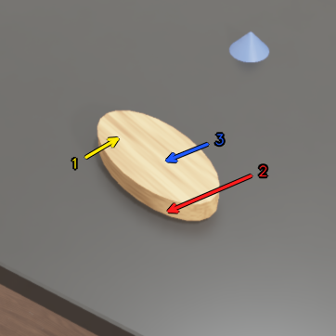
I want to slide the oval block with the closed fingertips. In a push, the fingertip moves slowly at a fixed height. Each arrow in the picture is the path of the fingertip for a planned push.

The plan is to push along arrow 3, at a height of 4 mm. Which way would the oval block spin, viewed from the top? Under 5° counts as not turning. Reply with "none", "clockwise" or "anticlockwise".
none
